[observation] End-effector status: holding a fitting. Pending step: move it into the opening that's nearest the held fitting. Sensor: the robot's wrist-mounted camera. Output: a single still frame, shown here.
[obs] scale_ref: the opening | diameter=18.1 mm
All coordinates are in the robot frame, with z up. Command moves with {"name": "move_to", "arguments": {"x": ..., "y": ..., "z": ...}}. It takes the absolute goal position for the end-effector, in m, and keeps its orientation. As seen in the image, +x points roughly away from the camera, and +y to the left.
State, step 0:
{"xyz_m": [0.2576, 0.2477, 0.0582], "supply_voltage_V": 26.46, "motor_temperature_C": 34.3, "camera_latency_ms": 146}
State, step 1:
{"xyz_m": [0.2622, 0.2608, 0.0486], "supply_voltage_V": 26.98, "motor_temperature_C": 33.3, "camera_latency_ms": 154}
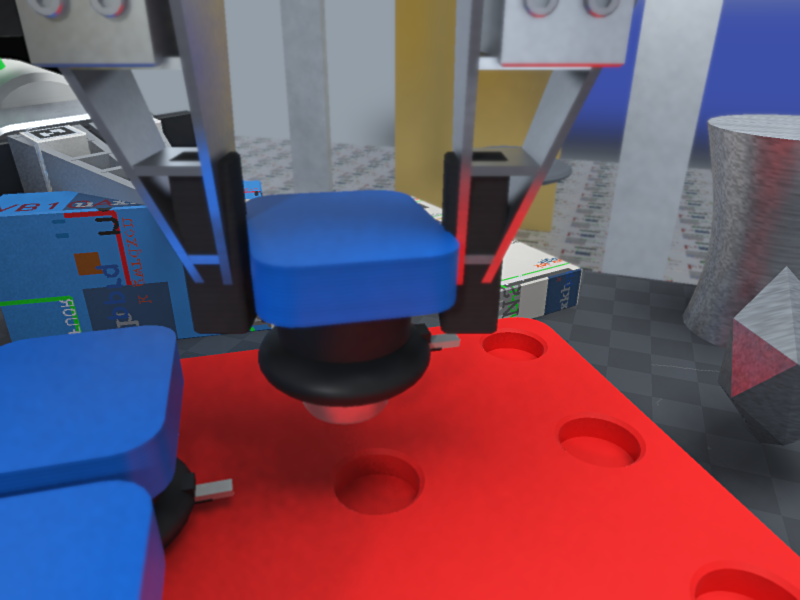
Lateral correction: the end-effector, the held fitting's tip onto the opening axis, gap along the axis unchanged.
{"name": "move_to", "arguments": {"x": 0.2553, "y": 0.2552, "z": 0.0486}}

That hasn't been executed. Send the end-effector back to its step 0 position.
{"name": "move_to", "arguments": {"x": 0.2576, "y": 0.2477, "z": 0.0582}}

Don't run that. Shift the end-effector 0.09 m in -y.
{"name": "move_to", "arguments": {"x": 0.2622, "y": 0.1708, "z": 0.0486}}
